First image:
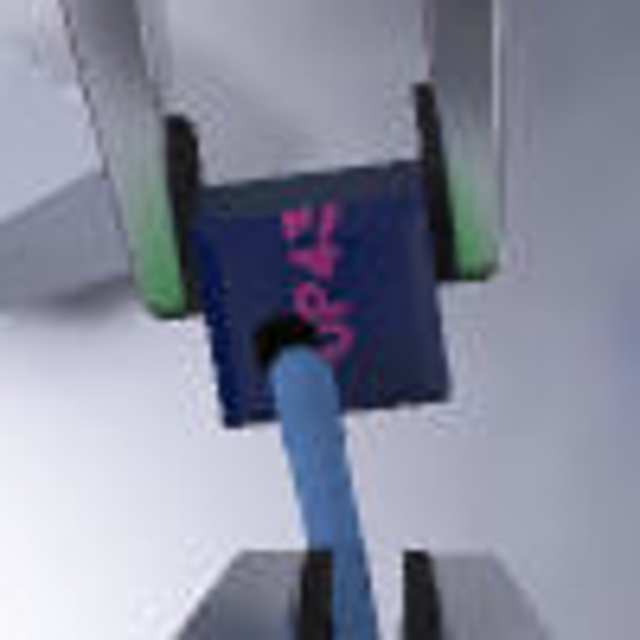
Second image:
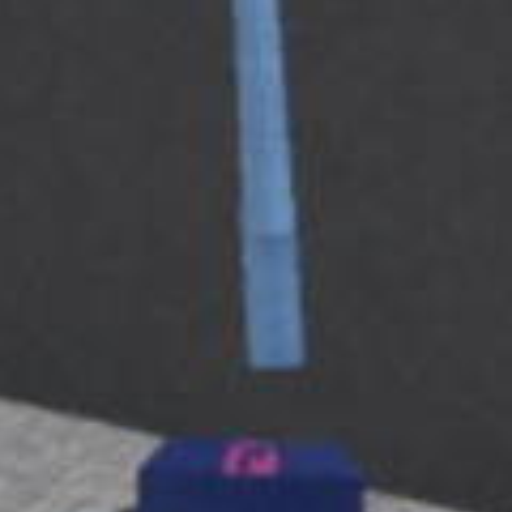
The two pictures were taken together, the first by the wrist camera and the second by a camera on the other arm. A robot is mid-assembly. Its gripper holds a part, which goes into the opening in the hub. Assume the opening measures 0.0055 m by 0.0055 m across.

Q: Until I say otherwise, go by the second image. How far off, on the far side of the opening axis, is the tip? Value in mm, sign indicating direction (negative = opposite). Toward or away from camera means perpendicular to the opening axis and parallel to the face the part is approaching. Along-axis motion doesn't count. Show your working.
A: The second image: tip at (276, 366), opening at (288, 443)
The first image: tip at (300, 375), opening at (286, 348)
Let g be the gap along the axis, d the offset away from the second image's camera, and s the offset to the right in the second image
s ≈ -1.4 mm
In the second image it looks 7.1 mm out along the axis: 1.0 g + 0.06 d = 7.1
In the first image it looks 2.0 mm out along the axis: 0.29 g + 0.93 d + 0.24 s = 2.0
Solving: g = 7.1 mm, d = 0.3 mm
Answer: 0.3
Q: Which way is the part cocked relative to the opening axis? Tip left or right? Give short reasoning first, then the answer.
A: Tip at (276, 366)
30 mm back along its center line: (257, 44)
If it were straight, that would be at (288, 44)
The difference has a component of 30.4 px left
At about 10.77 px/mm, that's 30.4 / 10.77 = 2.8 mm
Its rear end leans asin(2.8 / 30) = 5° that way, so its tip points right
Answer: right
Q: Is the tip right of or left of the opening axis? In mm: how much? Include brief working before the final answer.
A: Tip at (276, 366), opening at (288, 443)
Gap along the axis ≈ 7.1 mm
Pushed straight in, it lands at (273, 442)
Its miss has a component of 15.2 px left
Scale that way ≈ 10.82 px/mm
Offset = 15.2 / 10.82 = 1.4 mm
Answer: 1.4 mm left
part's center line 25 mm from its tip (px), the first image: (321, 474)
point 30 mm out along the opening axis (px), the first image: (270, 466)
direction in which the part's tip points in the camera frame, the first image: [-0.09, -0.31, 0.95]
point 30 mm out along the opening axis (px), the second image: (300, 119)
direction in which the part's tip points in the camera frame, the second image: [0.06, 1.00, 0.07]
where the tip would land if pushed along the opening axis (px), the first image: (303, 350)
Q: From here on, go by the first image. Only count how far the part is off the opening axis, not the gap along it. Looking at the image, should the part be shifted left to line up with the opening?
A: Yes
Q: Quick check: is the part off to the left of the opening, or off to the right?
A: It's off to the right.
